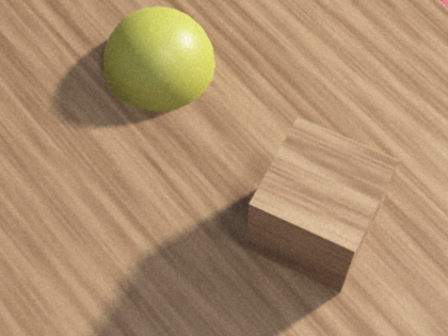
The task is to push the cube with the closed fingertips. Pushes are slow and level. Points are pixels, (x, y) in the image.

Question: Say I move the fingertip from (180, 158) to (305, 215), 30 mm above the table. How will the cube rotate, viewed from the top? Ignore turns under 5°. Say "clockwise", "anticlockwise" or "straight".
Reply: anticlockwise
